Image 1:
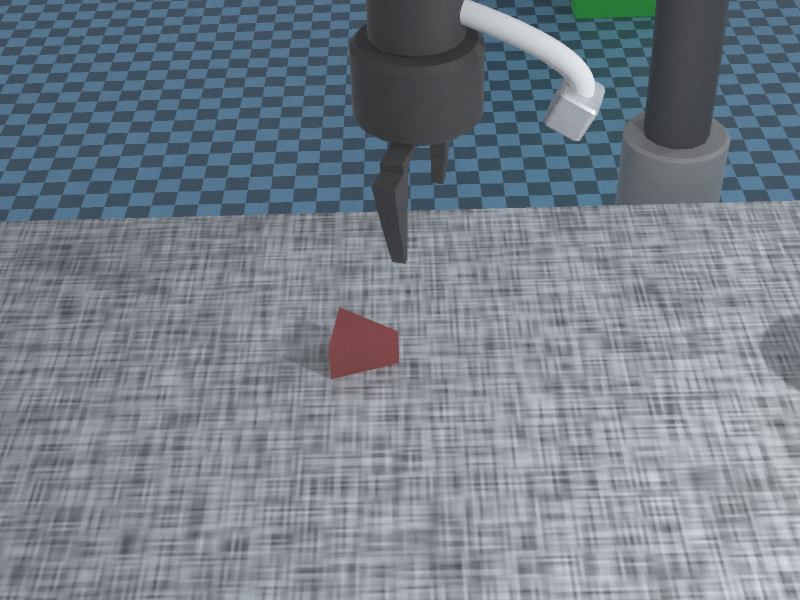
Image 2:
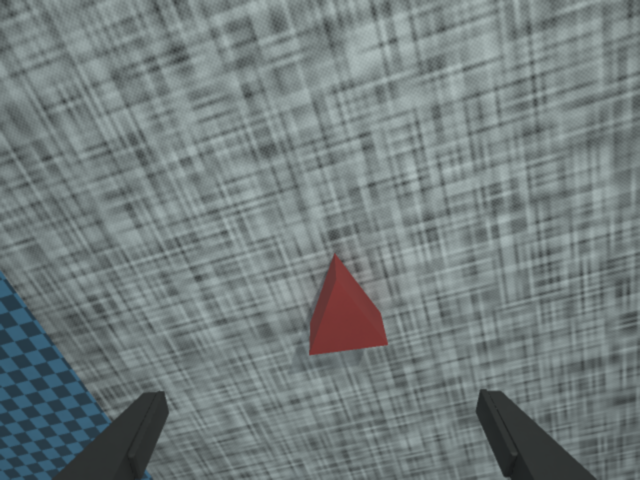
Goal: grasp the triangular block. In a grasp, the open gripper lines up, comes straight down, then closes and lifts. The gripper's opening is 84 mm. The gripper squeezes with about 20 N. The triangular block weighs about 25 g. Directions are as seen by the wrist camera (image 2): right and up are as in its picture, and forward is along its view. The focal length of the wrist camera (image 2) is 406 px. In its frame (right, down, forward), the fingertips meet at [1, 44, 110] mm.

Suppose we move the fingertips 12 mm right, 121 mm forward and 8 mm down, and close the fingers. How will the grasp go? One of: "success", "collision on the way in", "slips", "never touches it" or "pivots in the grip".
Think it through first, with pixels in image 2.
Open fingertips: [268, 330] and [415, 329]
Their height above the table: 12 mm
Way in: clear.
The fingers overlap it by 17 mm from their tips.
Width at the pads: 42 mm
Once gripped, the pads press on it head-on.
Weight: about 25 g
Center of mass: [343, 311], 14 mm horizontally from the middle of where it's gripped
The pads can hold that.
Answer: success
